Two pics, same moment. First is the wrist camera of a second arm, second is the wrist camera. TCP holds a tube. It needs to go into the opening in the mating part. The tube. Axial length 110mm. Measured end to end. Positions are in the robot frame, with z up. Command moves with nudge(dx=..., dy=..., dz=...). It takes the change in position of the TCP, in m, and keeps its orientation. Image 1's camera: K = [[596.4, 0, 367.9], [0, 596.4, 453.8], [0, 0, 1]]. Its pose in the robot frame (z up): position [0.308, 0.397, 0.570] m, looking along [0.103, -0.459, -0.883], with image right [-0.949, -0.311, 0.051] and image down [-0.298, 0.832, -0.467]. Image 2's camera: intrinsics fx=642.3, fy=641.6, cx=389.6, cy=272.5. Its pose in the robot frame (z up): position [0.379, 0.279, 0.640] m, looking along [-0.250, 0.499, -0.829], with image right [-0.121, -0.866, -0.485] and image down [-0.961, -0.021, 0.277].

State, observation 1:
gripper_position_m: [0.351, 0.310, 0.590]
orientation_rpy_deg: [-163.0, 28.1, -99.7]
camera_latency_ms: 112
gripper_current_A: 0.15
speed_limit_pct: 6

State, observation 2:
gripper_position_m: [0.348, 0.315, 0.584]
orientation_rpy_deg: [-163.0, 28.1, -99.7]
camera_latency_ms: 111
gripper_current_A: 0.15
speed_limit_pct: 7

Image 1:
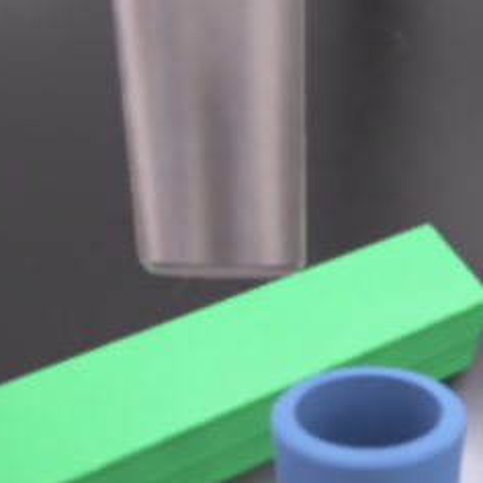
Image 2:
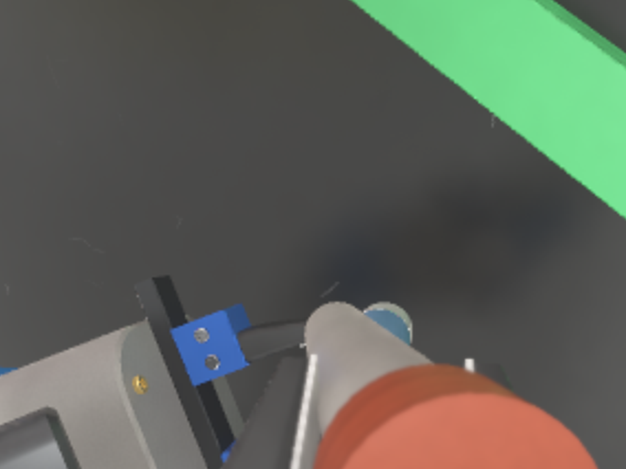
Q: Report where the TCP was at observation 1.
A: [0.351, 0.310, 0.590]
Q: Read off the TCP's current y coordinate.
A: 0.315
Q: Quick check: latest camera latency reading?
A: 111 ms
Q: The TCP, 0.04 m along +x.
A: nudge(dx=0.040, dy=0.000, dz=0.000)
